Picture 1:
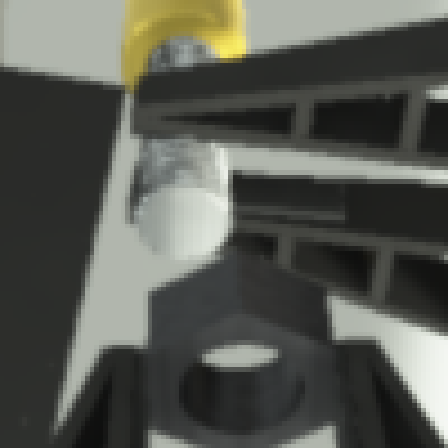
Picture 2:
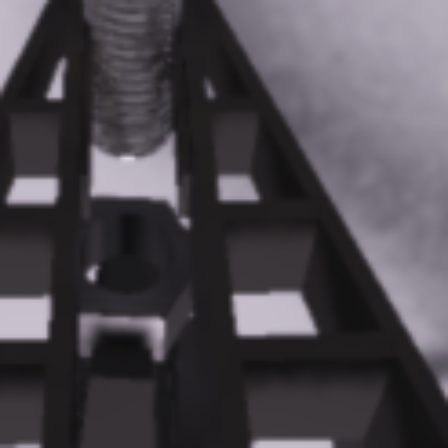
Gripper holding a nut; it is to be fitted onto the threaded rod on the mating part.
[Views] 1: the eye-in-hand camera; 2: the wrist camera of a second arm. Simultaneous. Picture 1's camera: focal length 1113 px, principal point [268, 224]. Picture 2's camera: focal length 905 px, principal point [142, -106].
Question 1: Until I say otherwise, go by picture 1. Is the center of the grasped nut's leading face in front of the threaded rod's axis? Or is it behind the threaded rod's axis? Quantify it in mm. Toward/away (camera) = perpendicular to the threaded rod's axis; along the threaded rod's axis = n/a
0 mm
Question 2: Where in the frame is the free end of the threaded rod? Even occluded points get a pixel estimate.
[183, 224]
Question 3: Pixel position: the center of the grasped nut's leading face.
[238, 325]
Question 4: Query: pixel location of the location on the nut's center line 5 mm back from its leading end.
[240, 363]
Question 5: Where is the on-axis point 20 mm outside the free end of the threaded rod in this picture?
[182, 360]
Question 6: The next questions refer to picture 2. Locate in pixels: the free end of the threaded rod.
[128, 127]
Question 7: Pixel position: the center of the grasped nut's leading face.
[126, 251]
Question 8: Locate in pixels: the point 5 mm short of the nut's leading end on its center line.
[126, 277]
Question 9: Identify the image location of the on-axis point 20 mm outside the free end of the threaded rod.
[126, 238]
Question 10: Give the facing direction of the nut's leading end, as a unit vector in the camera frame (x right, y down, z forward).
[0.02, -0.83, -0.55]
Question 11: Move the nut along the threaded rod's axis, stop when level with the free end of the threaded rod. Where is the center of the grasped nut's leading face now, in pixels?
[128, 164]
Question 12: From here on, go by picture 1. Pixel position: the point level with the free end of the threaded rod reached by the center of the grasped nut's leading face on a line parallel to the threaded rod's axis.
[232, 226]
